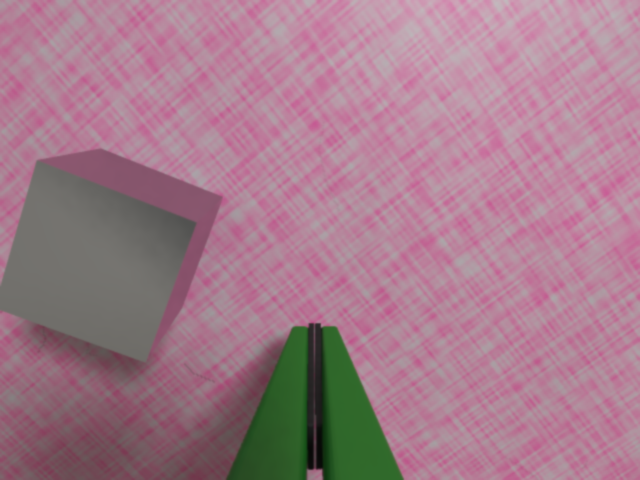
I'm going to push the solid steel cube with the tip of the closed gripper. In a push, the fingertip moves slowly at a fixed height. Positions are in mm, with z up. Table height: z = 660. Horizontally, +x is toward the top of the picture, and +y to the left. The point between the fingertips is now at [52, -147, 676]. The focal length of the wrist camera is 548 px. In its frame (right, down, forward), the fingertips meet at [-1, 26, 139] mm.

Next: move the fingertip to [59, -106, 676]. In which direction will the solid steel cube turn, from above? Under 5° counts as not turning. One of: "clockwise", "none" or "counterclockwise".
clockwise
